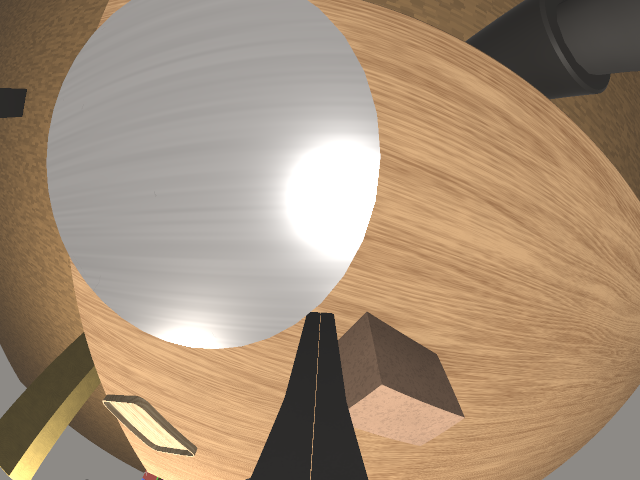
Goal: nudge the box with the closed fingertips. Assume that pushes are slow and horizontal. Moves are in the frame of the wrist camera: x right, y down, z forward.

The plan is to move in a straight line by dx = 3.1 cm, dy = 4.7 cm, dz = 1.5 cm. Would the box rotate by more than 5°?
Yes
